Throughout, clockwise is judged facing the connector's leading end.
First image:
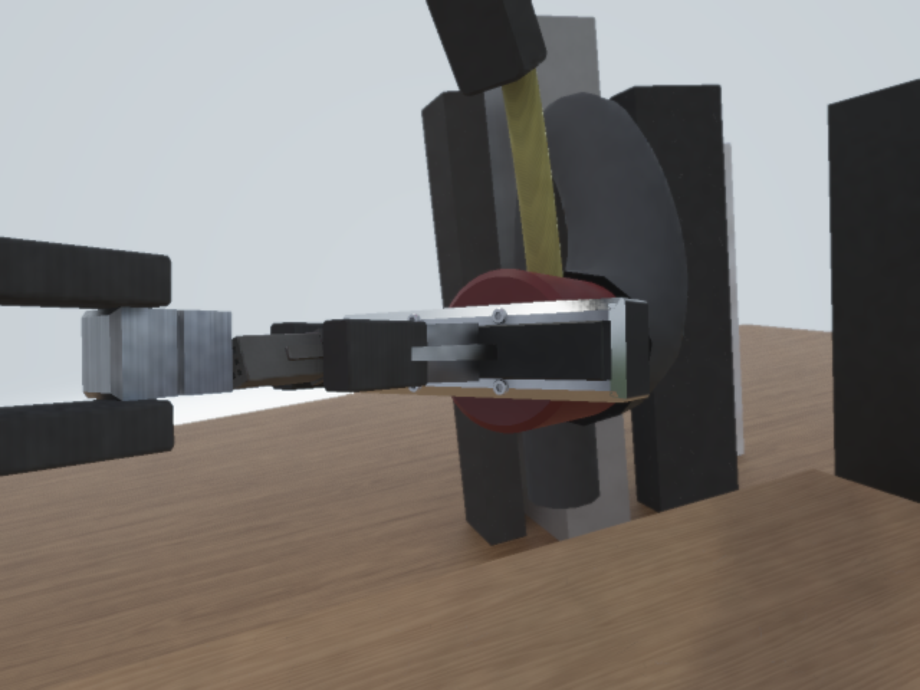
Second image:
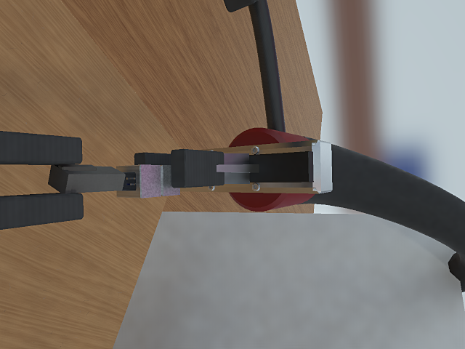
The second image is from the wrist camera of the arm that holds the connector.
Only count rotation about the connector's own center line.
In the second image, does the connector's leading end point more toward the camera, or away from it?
Away
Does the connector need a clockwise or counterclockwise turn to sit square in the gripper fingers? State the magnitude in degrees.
Clockwise, 20°
